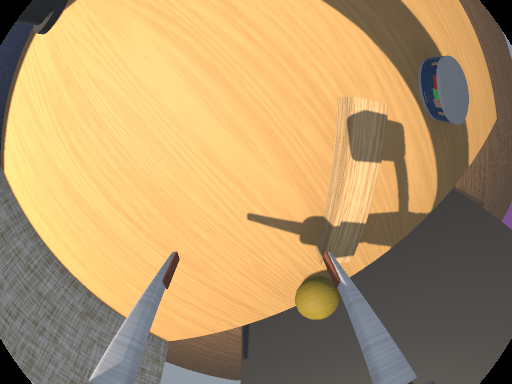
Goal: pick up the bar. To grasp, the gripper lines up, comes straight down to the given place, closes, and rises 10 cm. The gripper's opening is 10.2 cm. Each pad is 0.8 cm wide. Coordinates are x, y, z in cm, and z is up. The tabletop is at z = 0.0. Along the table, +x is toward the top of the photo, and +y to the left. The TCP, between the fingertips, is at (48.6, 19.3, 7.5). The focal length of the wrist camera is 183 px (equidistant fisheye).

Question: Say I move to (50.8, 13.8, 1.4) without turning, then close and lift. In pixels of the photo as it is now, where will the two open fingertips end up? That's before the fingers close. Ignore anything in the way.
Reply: (255, 190) and (356, 190)

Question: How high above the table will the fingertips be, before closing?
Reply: 1.4 cm

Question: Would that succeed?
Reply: No

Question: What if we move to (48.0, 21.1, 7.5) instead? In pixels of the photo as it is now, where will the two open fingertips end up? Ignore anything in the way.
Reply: (159, 259) and (298, 262)

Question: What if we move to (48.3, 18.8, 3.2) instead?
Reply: (200, 225) and (313, 224)
